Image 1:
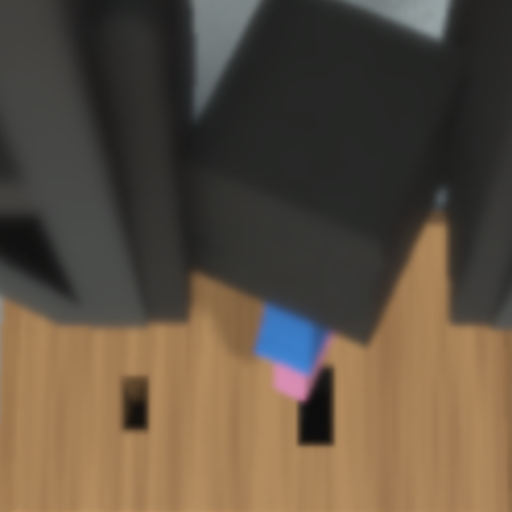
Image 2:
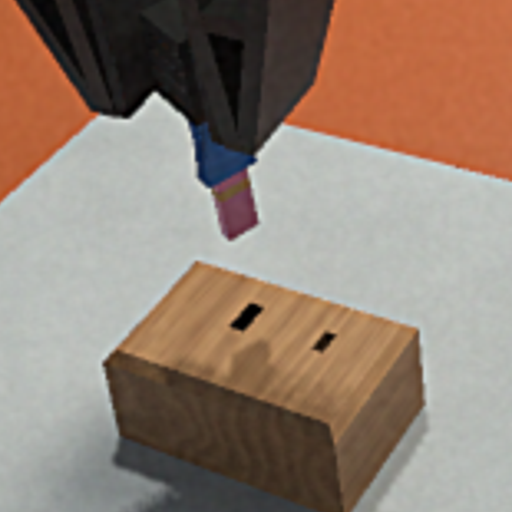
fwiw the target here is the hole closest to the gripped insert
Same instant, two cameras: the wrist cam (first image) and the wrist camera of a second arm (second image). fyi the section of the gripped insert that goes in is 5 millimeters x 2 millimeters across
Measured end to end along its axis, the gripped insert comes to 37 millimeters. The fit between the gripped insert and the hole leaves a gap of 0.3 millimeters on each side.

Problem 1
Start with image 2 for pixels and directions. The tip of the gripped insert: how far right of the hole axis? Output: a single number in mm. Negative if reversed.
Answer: 1.1
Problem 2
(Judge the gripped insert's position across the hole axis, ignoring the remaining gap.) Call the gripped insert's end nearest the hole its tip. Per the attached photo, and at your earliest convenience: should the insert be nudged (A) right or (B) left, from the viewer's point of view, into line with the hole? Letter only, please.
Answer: B
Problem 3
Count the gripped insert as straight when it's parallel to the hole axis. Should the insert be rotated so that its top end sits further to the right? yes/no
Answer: yes
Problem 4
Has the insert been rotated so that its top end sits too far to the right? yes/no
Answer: no
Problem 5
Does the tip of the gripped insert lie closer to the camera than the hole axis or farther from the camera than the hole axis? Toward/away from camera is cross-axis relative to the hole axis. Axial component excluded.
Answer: Closer
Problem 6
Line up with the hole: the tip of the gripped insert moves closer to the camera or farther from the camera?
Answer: Farther
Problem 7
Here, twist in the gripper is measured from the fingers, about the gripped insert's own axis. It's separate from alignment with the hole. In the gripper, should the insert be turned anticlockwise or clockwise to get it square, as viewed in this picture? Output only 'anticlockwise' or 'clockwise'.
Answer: anticlockwise
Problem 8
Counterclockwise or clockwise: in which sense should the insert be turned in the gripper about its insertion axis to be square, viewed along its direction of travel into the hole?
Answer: Counterclockwise
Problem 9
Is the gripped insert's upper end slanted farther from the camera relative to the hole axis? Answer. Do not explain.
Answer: No
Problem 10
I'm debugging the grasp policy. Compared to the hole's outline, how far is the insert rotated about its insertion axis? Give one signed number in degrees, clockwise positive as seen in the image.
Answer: 25°
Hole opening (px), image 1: (315,405)
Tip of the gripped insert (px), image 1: (305,360)
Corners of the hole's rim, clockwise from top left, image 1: (296,365), (334,365), (334,445), (296,445)
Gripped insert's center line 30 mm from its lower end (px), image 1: (321,172)
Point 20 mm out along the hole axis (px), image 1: (329,347)
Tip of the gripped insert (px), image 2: (240,229)
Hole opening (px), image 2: (246,316)
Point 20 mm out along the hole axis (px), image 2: (229,205)
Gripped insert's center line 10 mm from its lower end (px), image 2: (228,175)
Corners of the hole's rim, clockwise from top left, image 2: (249,302), (265,307), (244,332), (228,326)
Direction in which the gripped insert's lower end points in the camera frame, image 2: [0.14, 0.80, 0.59]
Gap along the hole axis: 16.2 mm
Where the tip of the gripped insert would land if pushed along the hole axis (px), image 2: (254,319)
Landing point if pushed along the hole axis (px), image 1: (297,405)
